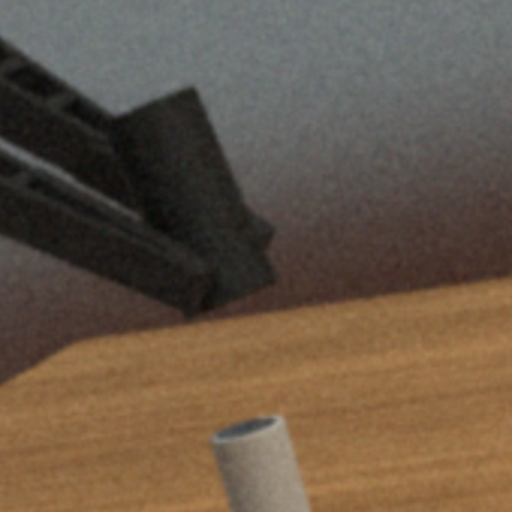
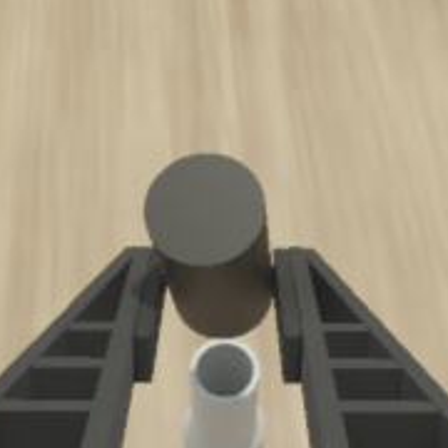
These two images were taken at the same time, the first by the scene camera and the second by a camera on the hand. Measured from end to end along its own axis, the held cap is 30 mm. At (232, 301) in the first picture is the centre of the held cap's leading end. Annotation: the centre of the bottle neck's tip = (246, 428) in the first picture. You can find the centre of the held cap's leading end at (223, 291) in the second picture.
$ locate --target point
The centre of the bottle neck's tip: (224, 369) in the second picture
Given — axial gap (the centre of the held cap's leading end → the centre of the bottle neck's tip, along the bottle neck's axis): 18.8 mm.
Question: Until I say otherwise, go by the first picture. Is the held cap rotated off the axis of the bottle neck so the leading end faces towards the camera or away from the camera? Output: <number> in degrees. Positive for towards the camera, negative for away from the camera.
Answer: 9
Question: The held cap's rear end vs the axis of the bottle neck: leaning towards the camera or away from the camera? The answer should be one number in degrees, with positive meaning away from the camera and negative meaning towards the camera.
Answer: 9
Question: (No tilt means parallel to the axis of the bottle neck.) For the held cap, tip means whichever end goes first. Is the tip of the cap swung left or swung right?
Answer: It's swung right.
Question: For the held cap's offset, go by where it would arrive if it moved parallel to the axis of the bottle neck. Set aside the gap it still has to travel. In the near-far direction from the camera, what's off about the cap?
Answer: It's too near the camera.
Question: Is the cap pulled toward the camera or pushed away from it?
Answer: pulled
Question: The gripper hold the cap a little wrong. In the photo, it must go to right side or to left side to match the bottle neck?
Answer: Left side
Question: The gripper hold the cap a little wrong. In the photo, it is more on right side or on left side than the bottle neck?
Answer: Right side
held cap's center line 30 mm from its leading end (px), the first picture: (148, 108)
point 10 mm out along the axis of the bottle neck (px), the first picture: (227, 363)
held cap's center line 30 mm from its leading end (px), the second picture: (204, 208)
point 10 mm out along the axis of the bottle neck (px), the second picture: (225, 340)
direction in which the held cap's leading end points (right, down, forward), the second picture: [0.05, 0.45, 0.89]
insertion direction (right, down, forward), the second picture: [-0.03, 0.61, 0.79]
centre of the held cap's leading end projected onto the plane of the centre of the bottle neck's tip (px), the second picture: (222, 350)
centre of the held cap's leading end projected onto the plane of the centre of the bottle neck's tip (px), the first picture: (268, 424)
